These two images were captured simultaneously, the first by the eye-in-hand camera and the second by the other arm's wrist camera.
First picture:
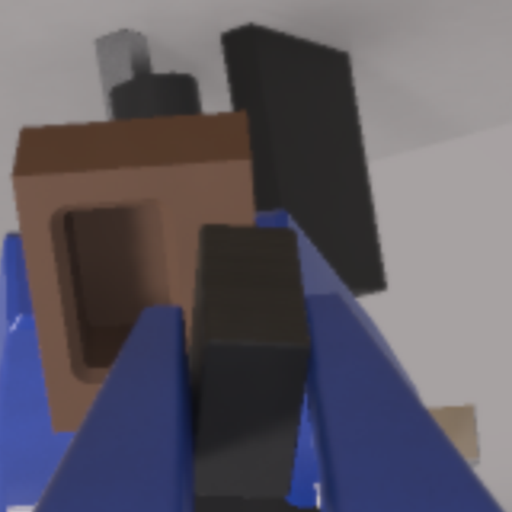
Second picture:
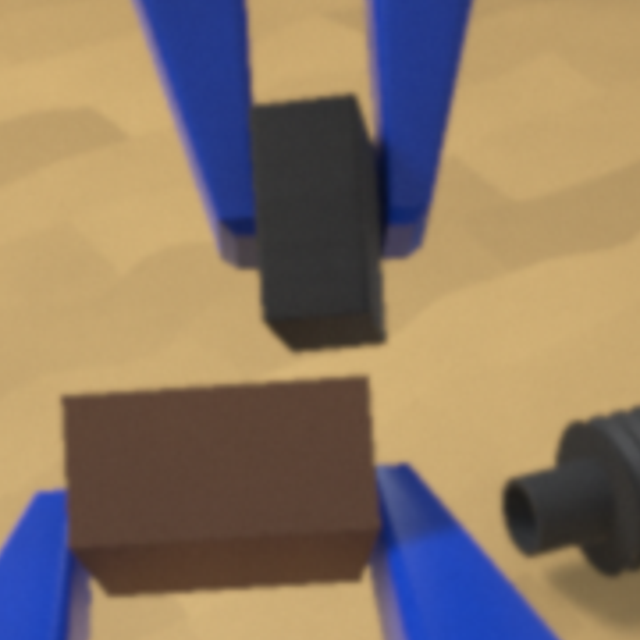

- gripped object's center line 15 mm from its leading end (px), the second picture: (319, 208)
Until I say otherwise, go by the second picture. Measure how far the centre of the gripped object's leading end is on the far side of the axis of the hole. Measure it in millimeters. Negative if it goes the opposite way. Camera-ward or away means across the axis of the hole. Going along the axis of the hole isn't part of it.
4
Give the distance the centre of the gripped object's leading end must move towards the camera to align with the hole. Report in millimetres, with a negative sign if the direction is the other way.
4
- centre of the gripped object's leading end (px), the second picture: (327, 334)
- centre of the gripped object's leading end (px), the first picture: (240, 302)
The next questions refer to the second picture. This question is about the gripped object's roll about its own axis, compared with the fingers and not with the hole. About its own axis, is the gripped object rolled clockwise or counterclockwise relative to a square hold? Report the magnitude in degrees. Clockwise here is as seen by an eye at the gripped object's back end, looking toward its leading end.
8° clockwise
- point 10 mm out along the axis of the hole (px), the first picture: (119, 332)
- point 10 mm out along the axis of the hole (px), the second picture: (187, 349)
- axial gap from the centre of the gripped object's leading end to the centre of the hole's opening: 12 mm
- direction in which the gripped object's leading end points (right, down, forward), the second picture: [0.06, 1.00, -0.01]
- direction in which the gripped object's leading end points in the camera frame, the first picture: [-0.05, -0.67, 0.74]
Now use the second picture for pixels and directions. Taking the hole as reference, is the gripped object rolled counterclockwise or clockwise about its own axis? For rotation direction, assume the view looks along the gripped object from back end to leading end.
clockwise
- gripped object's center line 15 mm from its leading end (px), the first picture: (245, 373)
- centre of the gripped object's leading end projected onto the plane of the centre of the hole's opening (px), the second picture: (334, 432)
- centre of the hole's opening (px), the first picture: (120, 295)
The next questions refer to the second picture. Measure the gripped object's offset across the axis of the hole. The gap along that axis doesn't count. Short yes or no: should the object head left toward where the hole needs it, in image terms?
Yes
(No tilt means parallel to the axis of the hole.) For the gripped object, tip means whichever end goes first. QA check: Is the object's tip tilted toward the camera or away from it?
The tip is tilted 6° away from the camera.
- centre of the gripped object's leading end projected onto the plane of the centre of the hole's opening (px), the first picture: (237, 259)
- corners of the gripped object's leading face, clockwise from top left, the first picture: (199, 221), (297, 227), (277, 377), (187, 373)
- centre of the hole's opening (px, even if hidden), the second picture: (192, 434)
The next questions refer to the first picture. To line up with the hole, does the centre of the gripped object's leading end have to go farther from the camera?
yes
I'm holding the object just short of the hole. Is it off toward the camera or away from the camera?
It's off toward the camera.
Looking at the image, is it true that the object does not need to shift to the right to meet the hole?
Yes
